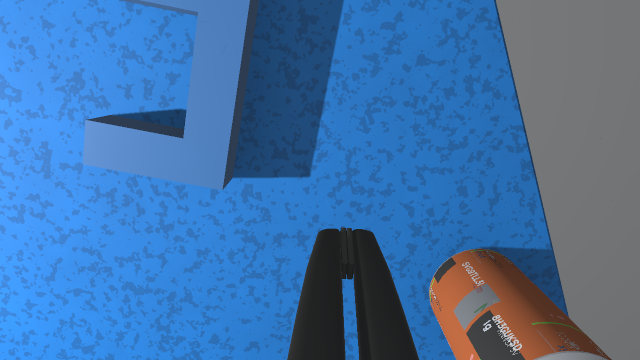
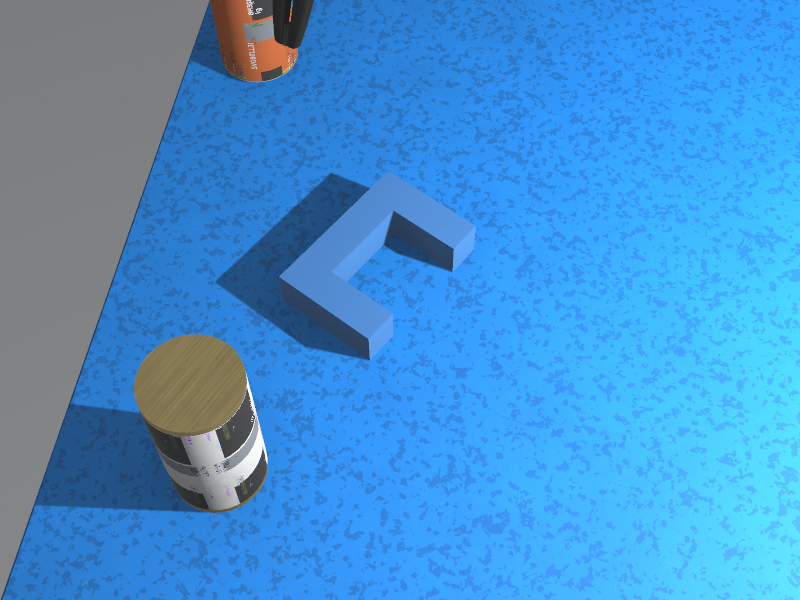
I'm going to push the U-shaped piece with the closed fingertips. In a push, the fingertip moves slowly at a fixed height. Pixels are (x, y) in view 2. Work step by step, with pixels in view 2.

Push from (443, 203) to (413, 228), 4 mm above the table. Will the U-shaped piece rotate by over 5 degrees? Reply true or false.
Center of mass: (370, 256)
Looking along the push, its line passes 1 mm right of the center of mass.
That leaves almost no lever to turn it.
Answer: false
